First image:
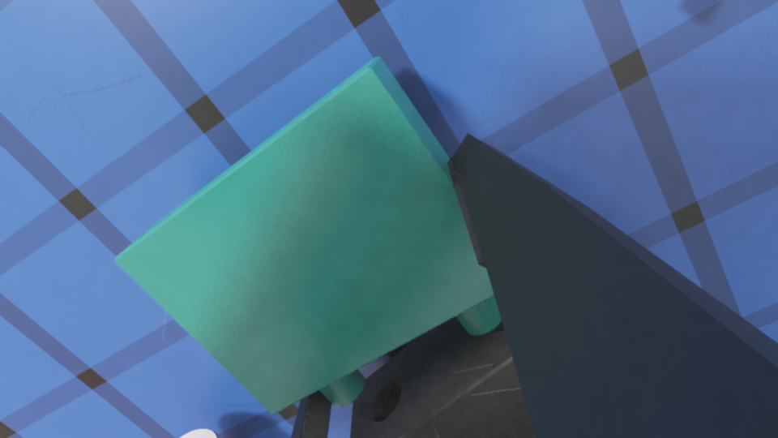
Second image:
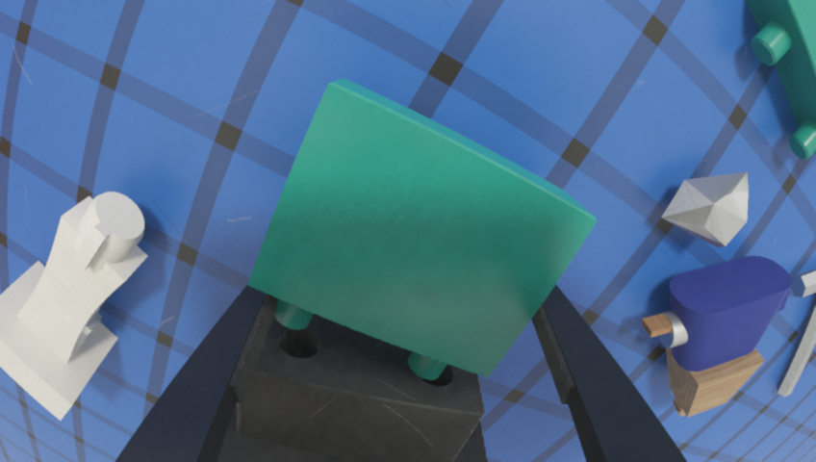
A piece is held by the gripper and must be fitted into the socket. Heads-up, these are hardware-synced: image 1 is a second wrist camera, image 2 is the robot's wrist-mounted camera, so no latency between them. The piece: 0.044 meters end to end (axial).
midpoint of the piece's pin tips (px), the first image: (415, 358)
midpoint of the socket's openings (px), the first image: (441, 357)
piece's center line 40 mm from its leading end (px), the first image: (263, 177)
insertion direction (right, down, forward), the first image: [0.72, 0.62, 0.31]
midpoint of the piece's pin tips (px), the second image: (358, 345)
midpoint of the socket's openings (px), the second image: (367, 358)
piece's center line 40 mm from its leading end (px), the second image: (458, 163)
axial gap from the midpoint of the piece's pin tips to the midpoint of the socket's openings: 3.7 mm
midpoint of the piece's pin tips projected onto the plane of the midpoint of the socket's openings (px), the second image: (354, 358)
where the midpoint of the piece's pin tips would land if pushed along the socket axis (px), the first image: (430, 369)

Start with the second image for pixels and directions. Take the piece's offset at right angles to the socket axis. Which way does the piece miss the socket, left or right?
left

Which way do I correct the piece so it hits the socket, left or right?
right

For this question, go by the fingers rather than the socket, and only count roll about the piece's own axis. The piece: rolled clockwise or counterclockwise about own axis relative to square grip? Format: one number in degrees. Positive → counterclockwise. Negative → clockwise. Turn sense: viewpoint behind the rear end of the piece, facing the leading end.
+2

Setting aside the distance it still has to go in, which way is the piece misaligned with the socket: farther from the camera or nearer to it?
Nearer

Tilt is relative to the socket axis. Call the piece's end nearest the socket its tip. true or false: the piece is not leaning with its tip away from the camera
true

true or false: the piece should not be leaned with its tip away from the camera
false
